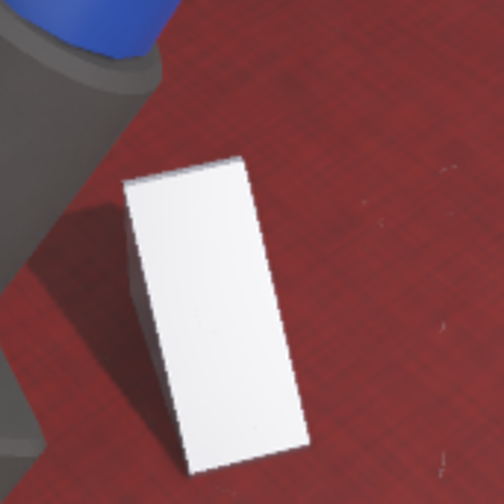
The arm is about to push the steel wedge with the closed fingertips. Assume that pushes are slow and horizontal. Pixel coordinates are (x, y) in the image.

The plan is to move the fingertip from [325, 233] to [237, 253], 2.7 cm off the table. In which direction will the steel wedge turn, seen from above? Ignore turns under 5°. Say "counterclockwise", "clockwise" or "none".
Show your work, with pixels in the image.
In the image, it goes mostly left.
The center of mass is at [206, 305]. Projected to the push's height, it's at [206, 282].
The push's line passes above the center of mass.
Pushing left, above the center of mass, turns it counterclockwise.
Answer: counterclockwise
